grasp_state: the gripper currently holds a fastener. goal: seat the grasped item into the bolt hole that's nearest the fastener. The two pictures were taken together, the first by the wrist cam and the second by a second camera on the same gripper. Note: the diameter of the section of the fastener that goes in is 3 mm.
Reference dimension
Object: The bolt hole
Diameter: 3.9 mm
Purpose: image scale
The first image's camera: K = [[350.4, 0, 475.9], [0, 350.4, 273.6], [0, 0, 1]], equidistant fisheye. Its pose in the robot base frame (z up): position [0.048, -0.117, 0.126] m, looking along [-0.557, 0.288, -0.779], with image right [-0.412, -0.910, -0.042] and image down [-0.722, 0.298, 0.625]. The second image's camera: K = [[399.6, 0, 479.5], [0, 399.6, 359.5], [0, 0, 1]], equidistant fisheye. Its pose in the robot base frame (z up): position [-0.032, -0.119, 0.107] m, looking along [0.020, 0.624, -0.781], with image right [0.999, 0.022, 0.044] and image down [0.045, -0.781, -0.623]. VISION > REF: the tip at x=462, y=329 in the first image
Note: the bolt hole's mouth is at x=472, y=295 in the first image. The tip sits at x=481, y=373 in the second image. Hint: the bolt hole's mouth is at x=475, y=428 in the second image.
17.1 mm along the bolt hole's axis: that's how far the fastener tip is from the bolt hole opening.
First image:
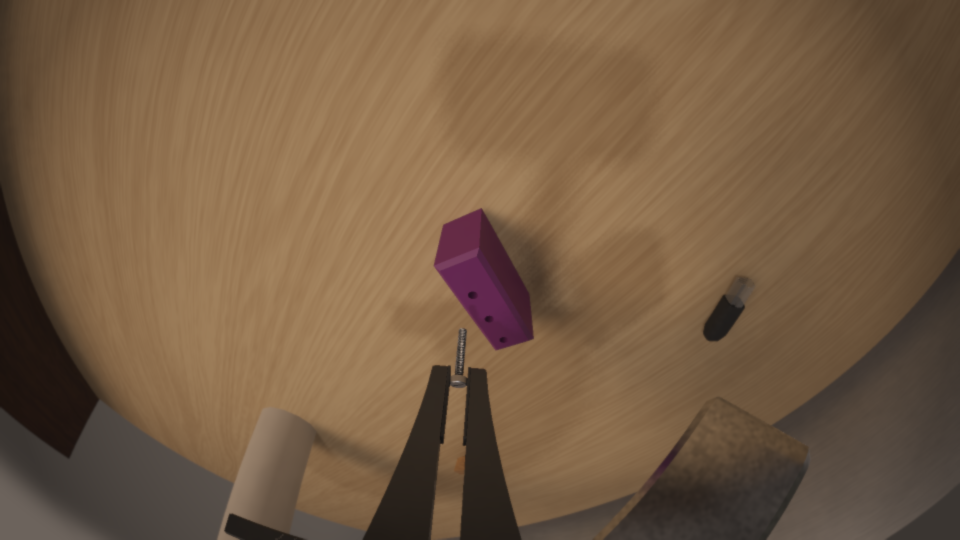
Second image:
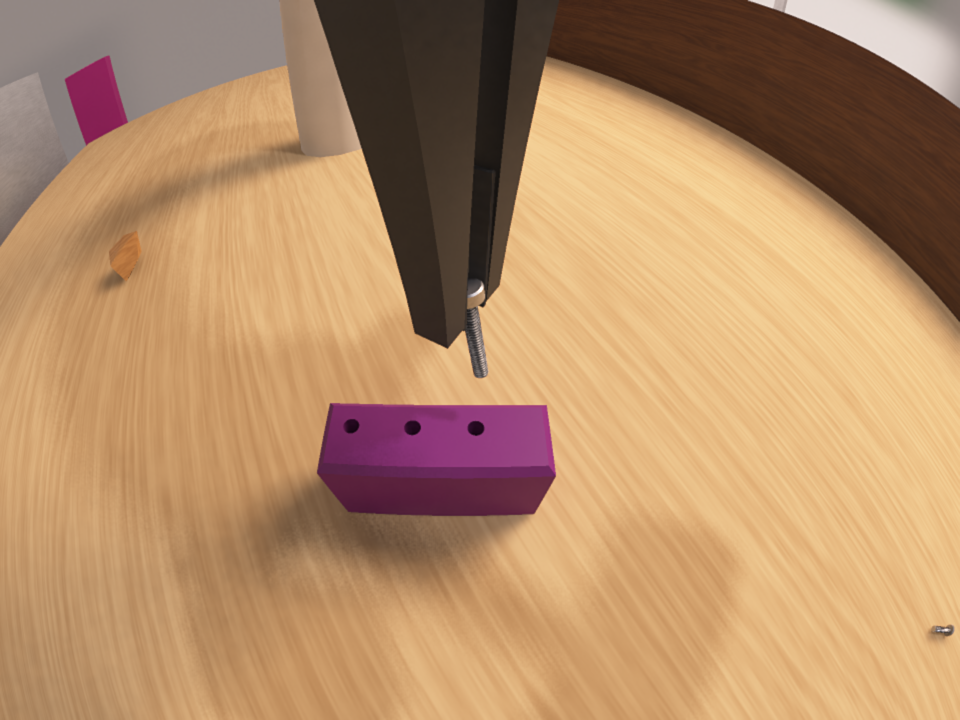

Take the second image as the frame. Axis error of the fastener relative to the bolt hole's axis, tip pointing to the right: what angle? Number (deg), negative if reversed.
9.8
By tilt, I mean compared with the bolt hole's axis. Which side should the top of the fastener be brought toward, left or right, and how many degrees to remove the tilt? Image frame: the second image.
Right, 9.8°
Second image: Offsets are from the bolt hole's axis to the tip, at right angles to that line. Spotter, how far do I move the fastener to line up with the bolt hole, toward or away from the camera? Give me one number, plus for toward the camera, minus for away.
+2.7 mm
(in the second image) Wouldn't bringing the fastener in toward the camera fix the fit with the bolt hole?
Yes
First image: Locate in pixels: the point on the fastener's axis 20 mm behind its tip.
x=458, y=383
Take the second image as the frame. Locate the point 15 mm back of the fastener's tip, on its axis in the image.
x=470, y=313
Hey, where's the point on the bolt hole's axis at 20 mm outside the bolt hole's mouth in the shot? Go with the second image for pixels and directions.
x=479, y=375
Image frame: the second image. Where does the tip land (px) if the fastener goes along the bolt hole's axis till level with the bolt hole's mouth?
x=477, y=417
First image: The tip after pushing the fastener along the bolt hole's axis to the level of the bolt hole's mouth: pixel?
x=466, y=296
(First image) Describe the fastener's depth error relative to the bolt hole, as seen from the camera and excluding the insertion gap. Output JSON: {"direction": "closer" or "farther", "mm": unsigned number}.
{"direction": "farther", "mm": 1.0}
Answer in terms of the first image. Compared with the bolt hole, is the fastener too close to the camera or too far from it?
Too far
